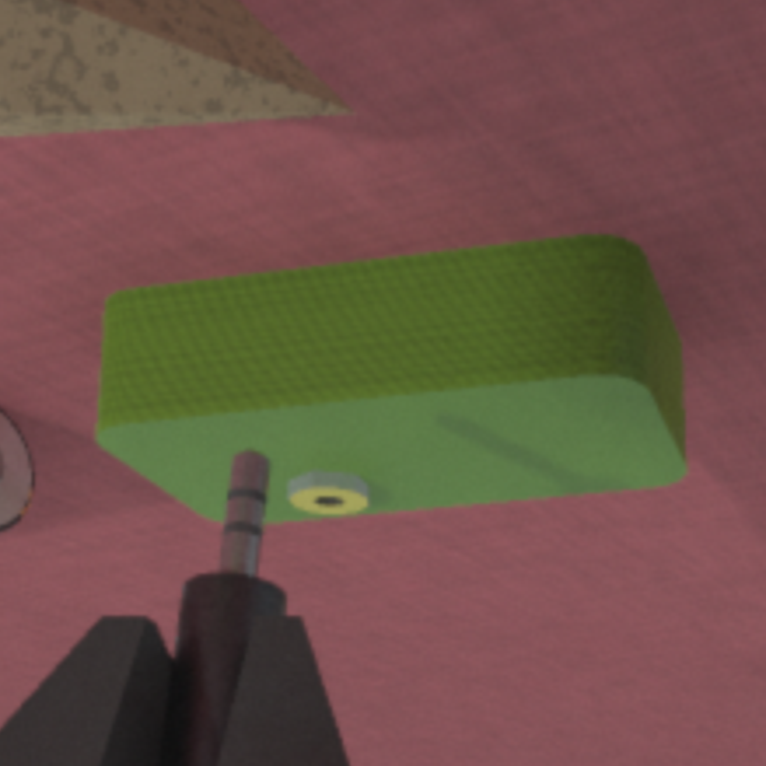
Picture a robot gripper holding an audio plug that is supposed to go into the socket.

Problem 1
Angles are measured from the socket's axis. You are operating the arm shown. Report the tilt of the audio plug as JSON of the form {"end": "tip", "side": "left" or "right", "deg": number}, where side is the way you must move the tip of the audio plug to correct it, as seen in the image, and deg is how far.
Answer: {"end": "tip", "side": "left", "deg": 4}
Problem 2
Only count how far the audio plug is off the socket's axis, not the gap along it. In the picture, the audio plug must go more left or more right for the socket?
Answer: More right
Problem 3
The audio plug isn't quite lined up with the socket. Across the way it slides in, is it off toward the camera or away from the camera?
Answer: toward
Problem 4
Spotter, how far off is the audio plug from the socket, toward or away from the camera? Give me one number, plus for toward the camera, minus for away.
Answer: +42 mm
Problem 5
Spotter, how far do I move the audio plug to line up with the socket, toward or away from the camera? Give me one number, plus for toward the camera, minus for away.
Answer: -42 mm
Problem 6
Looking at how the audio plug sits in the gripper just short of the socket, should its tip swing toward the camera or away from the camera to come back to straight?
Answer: Its tip should swing 8° toward the camera.
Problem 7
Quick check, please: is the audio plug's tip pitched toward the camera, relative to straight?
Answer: No
